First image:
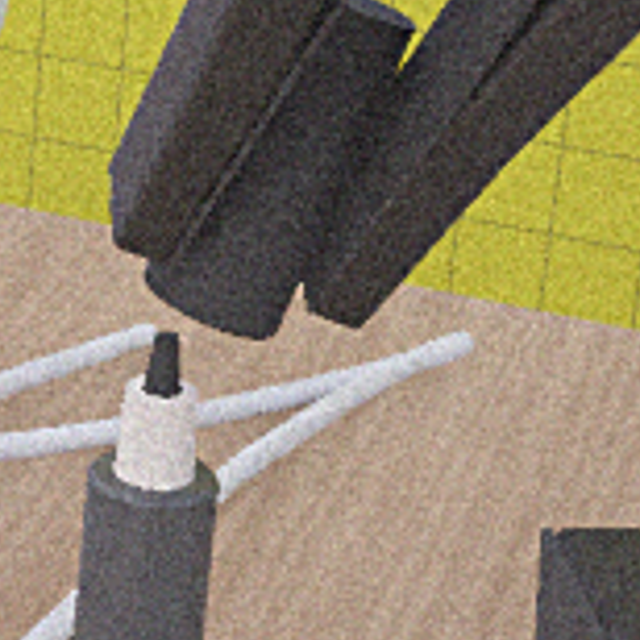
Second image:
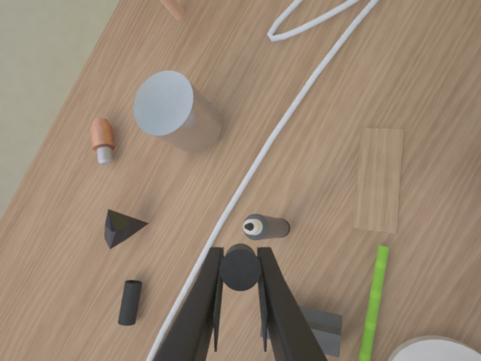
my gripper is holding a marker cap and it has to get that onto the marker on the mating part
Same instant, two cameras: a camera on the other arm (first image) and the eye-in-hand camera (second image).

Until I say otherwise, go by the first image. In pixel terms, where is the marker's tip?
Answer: (167, 334)
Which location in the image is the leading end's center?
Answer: (208, 305)
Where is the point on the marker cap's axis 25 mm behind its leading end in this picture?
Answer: (326, 43)
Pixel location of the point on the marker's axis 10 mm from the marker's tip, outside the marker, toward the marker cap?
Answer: (177, 232)
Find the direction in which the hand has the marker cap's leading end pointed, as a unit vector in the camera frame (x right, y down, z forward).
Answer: [-0.38, 0.90, 0.20]
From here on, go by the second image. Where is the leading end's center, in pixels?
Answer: (240, 259)
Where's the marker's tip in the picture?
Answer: (246, 226)
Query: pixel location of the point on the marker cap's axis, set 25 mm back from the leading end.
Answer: (240, 267)
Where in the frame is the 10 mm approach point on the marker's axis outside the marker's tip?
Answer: (239, 226)
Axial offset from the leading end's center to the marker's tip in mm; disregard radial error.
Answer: 8 mm
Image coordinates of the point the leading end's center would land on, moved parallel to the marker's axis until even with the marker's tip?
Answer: (246, 257)
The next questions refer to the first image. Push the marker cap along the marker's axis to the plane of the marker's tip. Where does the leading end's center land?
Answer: (199, 392)
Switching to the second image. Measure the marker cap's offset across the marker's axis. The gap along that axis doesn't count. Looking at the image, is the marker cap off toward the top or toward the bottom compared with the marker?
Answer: It's off toward the bottom of the image.
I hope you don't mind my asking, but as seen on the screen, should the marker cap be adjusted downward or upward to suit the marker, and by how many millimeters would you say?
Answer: Upward, 13 mm
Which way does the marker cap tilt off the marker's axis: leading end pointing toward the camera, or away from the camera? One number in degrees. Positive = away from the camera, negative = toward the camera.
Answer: 18
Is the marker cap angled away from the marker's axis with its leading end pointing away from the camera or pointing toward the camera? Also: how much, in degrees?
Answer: away, 18°
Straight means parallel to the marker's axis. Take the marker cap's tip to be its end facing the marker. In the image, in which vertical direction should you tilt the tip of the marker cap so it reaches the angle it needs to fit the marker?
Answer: Down
